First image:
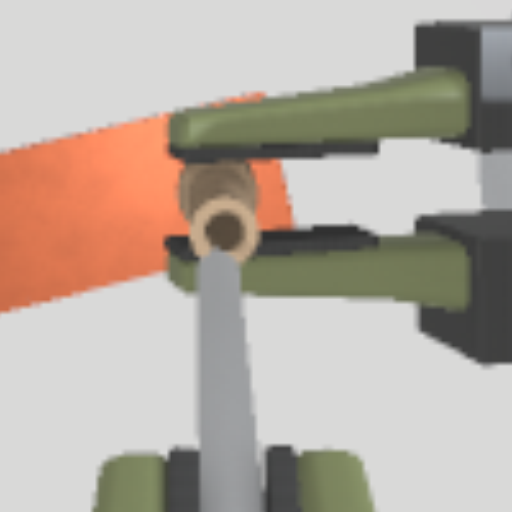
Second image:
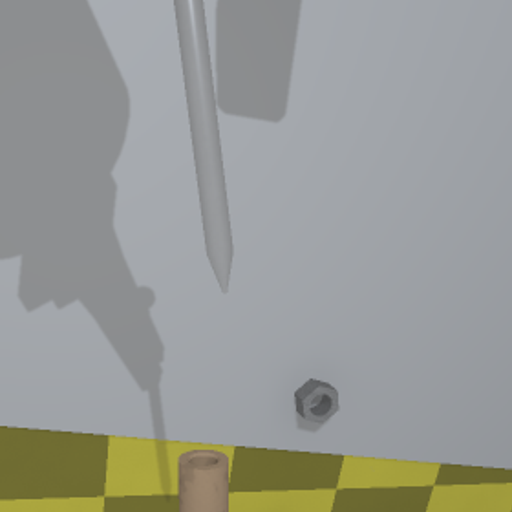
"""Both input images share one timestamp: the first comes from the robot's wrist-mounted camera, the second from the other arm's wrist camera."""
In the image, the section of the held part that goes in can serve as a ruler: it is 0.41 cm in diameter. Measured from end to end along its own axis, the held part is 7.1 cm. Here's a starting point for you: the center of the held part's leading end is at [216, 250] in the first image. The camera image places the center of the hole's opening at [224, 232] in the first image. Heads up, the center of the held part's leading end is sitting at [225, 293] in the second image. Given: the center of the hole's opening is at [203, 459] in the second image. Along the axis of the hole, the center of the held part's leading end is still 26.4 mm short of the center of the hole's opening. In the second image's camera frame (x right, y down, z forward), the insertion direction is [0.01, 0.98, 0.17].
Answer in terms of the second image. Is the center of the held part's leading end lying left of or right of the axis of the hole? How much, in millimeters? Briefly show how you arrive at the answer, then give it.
Tip at [225, 293], hole at [203, 459]
Gap along the axis ≈ 26.4 mm
Pushed straight in, it lands at [224, 454]
Its miss has a component of 20.8 px right
Scale that way ≈ 6.17 px/mm
Offset = 20.8 / 6.17 = 3.4 mm
Answer: Right, 3.4 mm
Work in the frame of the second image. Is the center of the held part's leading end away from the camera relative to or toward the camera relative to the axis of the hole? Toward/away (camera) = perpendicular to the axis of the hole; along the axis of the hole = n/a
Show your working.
Tip at [225, 293], hole at [203, 459]
Gap along the axis ≈ 26.4 mm
Pushed straight in, it lands at [224, 454]
Its miss has a component of 4.6 px away from the camera
Scale that way ≈ 2.46 px/mm
Offset = 4.6 / 2.46 = 1.9 mm
Answer: Away
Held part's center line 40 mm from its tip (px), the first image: [228, 446]
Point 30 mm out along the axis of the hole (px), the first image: [234, 295]
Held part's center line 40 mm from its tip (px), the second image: [189, 11]
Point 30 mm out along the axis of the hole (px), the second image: [203, 270]
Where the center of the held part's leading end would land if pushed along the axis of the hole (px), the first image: [210, 203]
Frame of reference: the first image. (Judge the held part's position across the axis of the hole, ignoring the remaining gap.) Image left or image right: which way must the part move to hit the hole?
Image right
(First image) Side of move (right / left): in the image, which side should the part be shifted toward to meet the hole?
Right
